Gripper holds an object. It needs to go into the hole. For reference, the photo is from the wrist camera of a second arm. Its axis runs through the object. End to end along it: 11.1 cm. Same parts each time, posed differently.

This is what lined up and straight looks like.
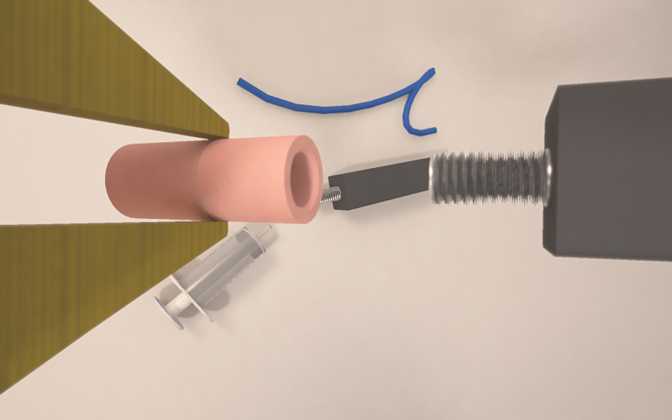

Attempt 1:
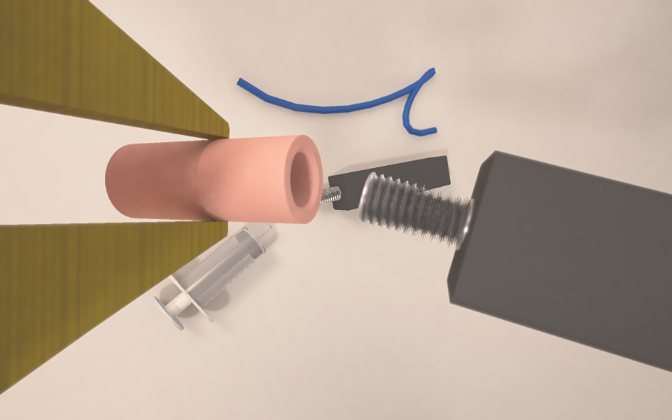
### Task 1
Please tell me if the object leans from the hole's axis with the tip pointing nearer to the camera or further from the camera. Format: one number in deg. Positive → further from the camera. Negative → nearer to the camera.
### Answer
-8
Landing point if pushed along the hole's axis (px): (299, 195)
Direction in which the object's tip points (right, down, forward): [-0.94, -0.27, 0.22]

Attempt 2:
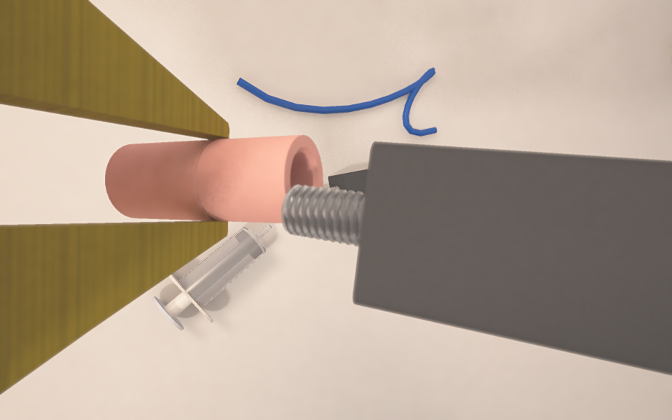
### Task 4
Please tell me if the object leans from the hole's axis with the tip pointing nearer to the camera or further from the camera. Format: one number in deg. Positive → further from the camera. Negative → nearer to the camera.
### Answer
4
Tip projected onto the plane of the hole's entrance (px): (290, 209)
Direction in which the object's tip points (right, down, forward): [-0.89, -0.12, 0.44]

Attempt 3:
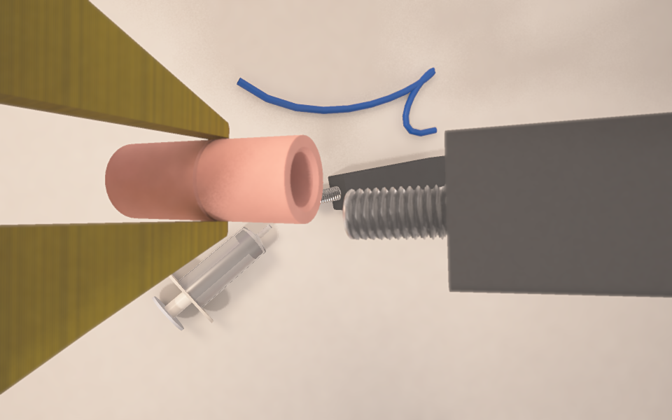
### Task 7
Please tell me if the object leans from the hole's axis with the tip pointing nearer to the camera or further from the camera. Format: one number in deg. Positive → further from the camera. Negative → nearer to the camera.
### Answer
-1
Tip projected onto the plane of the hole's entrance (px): (299, 213)
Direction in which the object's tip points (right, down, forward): [-0.94, 0.03, 0.35]

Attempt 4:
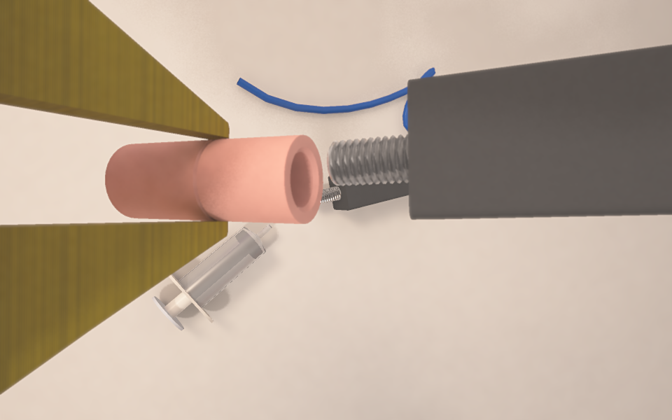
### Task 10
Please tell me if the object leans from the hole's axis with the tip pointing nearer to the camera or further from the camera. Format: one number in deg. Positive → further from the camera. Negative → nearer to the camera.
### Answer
2
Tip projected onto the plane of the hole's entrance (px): (319, 164)
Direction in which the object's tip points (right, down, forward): [-0.91, 0.02, 0.41]

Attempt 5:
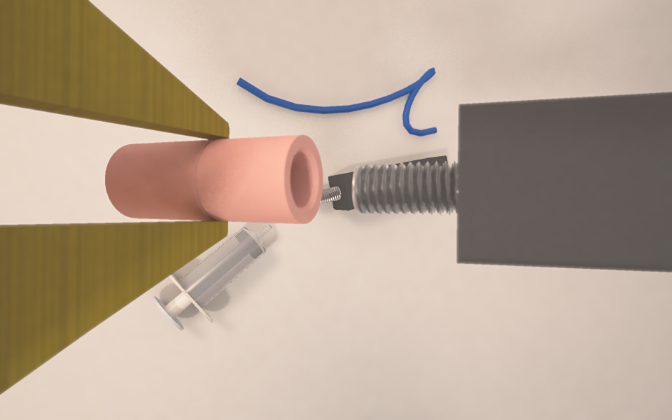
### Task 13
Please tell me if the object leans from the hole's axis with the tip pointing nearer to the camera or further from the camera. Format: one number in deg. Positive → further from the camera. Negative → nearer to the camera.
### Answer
-2
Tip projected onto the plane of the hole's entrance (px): (302, 188)
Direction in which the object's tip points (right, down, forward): [-0.94, -0.01, 0.34]

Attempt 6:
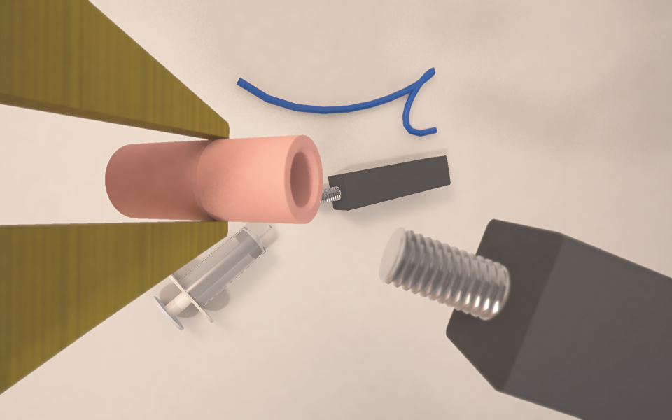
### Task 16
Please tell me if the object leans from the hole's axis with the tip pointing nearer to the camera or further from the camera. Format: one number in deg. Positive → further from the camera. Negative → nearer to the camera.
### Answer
-28
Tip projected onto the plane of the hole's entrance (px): (278, 247)
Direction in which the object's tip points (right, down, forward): [-0.93, -0.35, -0.10]

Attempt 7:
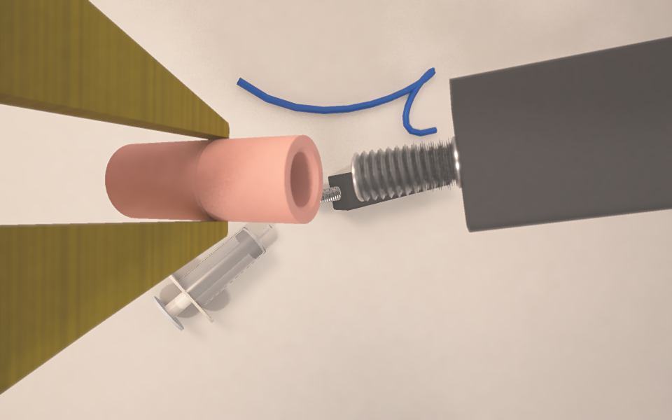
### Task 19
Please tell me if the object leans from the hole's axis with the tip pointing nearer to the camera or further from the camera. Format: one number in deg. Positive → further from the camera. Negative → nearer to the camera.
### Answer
-6
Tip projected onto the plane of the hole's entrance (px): (304, 177)
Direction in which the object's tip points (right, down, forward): [-0.95, 0.12, 0.27]
